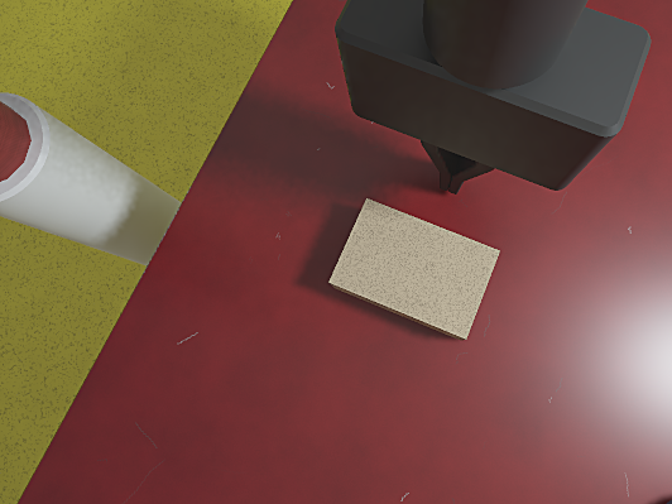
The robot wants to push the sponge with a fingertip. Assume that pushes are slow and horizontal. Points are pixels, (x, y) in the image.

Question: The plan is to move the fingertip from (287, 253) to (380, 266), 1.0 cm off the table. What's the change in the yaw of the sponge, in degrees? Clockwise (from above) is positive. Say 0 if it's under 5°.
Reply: 0
